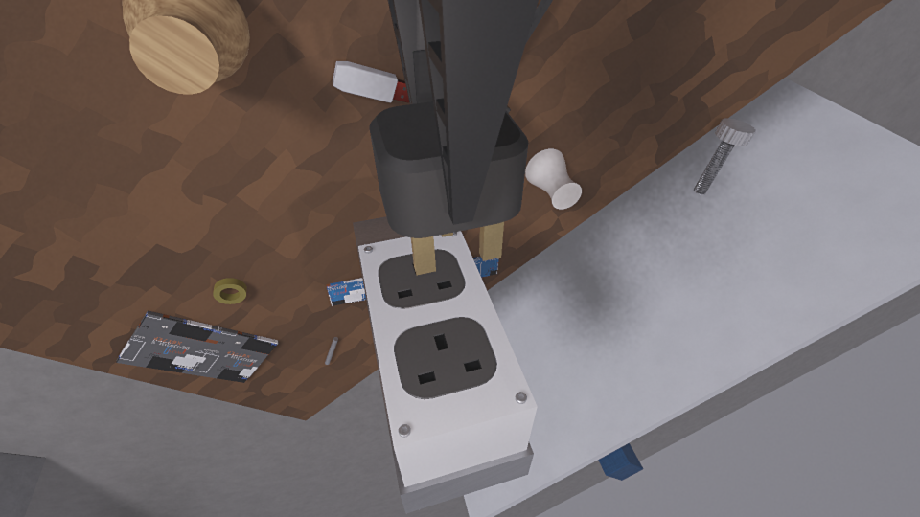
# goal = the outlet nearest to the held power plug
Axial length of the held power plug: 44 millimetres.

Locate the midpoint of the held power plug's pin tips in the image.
(450, 243)

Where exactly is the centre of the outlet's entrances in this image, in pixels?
(444, 354)

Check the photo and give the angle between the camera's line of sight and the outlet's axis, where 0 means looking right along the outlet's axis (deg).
33

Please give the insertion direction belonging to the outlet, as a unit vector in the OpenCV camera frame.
[0.00, 0.71, 0.70]

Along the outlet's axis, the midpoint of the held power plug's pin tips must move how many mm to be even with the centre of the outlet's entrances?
79.5 mm

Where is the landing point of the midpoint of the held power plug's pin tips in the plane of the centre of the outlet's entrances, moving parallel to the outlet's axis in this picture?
(454, 367)

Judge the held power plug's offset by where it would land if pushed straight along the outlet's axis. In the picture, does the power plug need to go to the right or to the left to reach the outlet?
It needs to go to the left.

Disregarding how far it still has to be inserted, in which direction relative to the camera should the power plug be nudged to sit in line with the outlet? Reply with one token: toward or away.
away

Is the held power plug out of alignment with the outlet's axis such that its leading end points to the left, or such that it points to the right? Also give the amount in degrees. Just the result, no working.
0 degrees

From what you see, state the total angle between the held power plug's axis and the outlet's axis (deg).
0
